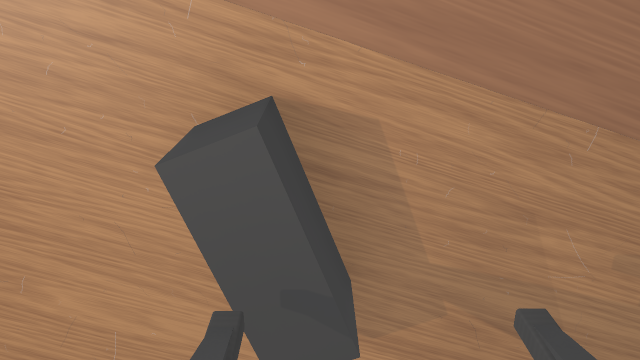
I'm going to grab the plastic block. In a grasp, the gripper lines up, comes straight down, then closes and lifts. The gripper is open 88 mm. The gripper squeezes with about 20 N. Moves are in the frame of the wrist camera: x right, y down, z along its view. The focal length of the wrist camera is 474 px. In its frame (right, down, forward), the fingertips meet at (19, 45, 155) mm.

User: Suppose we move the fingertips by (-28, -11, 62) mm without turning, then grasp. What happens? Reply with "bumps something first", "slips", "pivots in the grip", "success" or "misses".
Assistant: success
